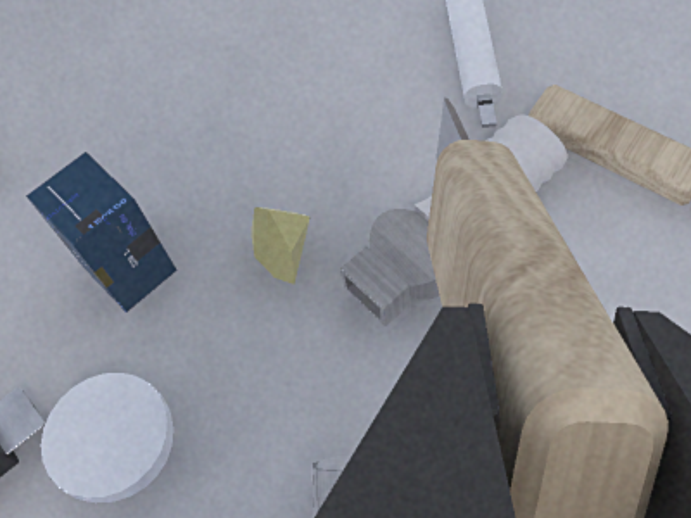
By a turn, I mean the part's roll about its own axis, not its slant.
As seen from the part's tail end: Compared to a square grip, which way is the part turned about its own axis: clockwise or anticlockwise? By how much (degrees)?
4 degrees clockwise

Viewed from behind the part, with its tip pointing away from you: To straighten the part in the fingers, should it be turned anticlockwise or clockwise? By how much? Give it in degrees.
4 degrees anticlockwise

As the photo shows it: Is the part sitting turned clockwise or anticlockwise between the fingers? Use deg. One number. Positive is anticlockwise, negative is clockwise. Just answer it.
-4
